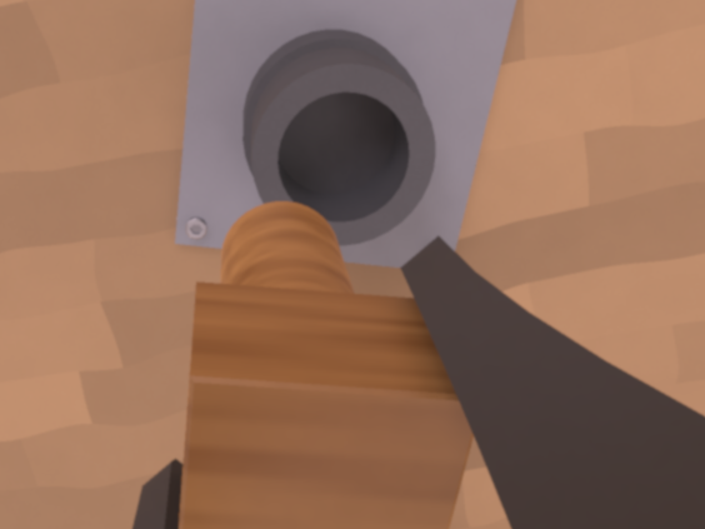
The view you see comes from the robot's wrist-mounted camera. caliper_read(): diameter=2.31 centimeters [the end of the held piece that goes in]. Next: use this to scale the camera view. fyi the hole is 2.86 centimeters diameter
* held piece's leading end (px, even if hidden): (279, 256)
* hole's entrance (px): (343, 159)
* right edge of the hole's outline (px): (408, 143)
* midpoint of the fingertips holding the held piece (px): (297, 382)
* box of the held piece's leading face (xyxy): [226, 205, 333, 304]
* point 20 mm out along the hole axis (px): (353, 186)
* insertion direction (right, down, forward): [0.01, -0.47, 0.88]
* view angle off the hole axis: 16°
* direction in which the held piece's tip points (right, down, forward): [-0.01, -0.48, 0.88]
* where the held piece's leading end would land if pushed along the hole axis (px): (275, 211)
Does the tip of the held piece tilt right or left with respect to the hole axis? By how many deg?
left, 1°
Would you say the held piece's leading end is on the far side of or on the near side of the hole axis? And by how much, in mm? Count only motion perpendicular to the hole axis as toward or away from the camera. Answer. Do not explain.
far side, 8 mm
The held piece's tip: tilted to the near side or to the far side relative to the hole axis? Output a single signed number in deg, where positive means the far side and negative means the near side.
-1
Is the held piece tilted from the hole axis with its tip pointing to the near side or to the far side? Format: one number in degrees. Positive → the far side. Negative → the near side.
-1
